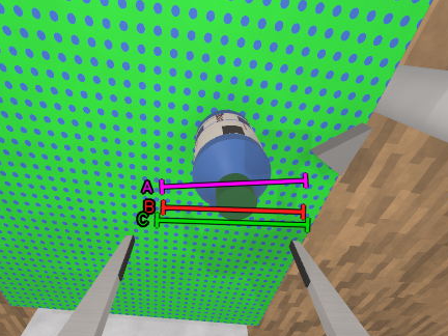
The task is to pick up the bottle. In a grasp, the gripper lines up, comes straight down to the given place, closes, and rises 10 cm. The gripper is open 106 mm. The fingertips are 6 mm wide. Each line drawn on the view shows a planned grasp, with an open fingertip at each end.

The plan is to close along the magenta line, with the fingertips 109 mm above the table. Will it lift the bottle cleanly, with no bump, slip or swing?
Yes
